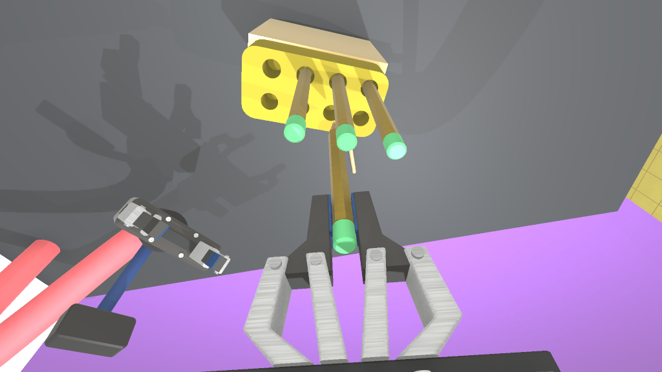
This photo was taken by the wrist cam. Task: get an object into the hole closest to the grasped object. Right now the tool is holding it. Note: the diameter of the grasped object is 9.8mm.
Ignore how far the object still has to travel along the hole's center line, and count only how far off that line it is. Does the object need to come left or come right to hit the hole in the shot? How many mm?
Left, 1 mm
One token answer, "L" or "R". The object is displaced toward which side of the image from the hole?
R
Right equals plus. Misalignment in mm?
1 mm
